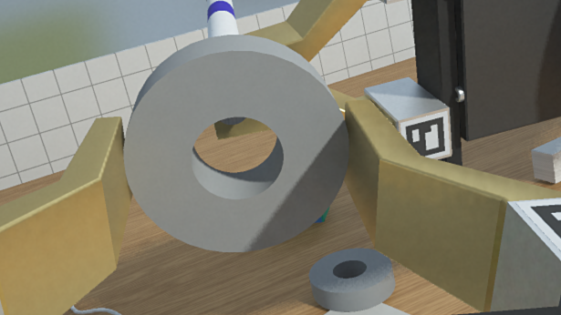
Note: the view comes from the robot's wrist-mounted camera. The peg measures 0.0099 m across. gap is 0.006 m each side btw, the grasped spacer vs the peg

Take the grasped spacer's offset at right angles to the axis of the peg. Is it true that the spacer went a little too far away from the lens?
Yes

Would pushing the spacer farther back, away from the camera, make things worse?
Yes

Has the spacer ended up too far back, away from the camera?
Yes
